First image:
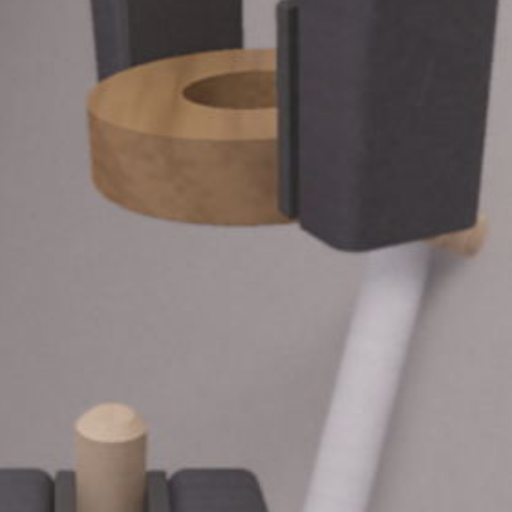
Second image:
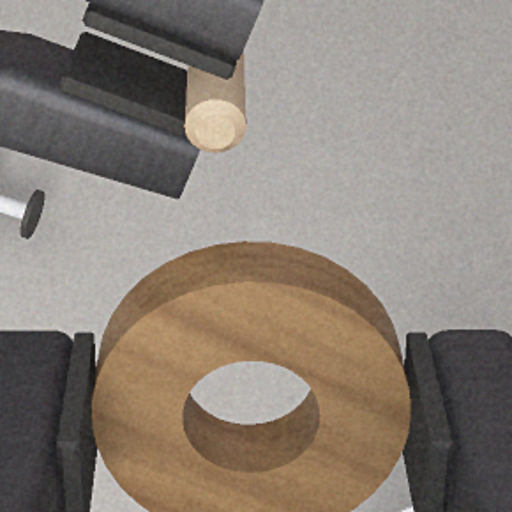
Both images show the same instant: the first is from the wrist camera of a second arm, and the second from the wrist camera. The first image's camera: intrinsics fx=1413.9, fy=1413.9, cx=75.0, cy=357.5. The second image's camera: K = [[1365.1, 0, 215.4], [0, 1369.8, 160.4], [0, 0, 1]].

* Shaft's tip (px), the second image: (215,132)
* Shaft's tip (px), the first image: (111,414)
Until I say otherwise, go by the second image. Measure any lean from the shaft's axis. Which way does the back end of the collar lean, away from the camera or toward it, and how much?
Toward the camera, 4.5 degrees.
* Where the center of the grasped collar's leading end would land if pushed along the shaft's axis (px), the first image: (245,374)
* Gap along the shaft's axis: 21.1 mm
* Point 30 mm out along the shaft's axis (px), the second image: (213,300)
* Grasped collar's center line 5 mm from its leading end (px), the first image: (255,117)
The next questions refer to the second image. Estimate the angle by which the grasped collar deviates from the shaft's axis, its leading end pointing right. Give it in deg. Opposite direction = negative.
-0.4
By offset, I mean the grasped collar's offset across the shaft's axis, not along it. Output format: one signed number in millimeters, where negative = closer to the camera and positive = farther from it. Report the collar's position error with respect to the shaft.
15.8
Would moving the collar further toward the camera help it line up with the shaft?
Yes
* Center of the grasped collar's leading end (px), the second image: (249,371)
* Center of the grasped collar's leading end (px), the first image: (256,169)
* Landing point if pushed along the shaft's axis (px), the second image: (246,251)
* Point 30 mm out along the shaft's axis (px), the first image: (115,97)
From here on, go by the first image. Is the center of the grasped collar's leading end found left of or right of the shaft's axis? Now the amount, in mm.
12.7 mm right
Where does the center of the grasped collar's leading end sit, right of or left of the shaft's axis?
Right
